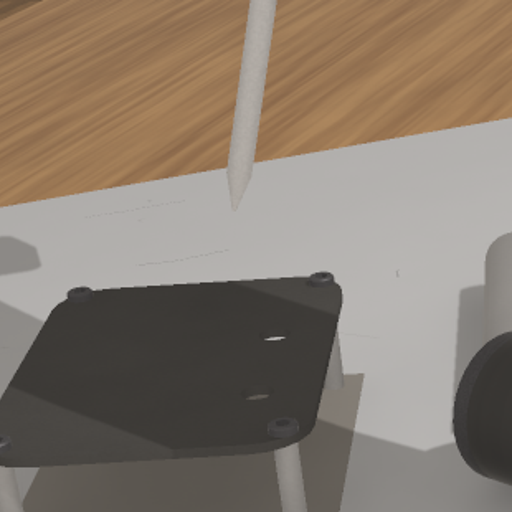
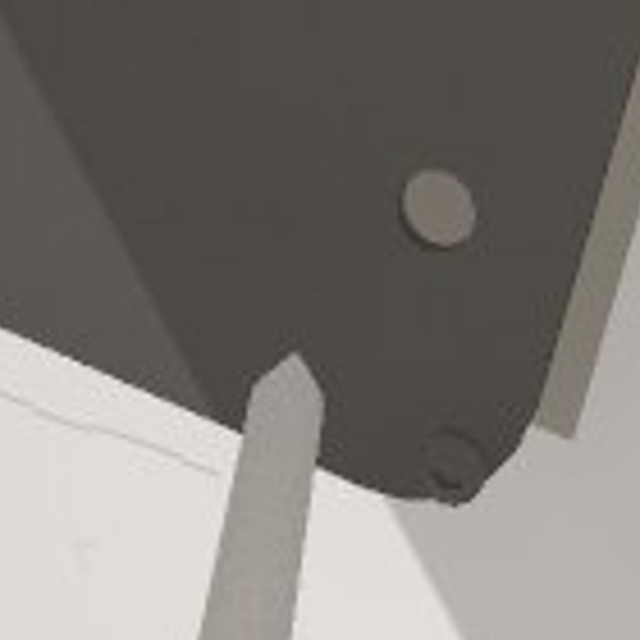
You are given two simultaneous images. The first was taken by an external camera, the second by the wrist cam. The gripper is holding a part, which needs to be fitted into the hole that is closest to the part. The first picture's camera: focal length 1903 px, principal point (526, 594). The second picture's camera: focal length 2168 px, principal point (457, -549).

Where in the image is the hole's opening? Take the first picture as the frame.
(257, 392)
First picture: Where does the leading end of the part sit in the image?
(234, 210)
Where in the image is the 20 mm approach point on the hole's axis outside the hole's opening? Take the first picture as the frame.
(244, 304)
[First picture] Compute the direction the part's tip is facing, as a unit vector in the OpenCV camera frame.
[-0.20, 0.87, 0.44]
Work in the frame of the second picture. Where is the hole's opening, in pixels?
(435, 211)
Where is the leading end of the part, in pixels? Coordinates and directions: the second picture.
(294, 358)
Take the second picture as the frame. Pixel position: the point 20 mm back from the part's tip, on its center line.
(271, 492)
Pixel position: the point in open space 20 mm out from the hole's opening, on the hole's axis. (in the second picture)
(366, 289)
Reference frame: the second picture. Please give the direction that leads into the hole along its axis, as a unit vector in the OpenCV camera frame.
[0.27, 0.02, 0.96]
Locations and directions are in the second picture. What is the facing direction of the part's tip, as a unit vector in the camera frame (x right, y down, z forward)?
[0.00, 0.00, 1.00]
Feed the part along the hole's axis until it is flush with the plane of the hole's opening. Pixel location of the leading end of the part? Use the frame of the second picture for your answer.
(445, 192)
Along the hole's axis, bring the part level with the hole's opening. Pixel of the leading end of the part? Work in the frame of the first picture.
(259, 388)
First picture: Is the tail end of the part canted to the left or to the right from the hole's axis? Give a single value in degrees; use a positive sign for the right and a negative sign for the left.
16
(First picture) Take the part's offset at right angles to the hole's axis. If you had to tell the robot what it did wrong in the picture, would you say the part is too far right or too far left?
I'd say it's too far right.
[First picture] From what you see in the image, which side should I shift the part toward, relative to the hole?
The left
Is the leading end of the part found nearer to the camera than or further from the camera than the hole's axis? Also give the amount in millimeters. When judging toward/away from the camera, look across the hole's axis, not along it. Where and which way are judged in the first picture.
further, 1.9 mm
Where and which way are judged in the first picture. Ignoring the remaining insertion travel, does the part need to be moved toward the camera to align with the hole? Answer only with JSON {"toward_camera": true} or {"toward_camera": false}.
{"toward_camera": true}
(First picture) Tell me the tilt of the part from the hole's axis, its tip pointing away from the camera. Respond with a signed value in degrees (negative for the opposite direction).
0
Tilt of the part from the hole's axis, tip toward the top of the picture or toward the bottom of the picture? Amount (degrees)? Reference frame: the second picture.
up, 1°
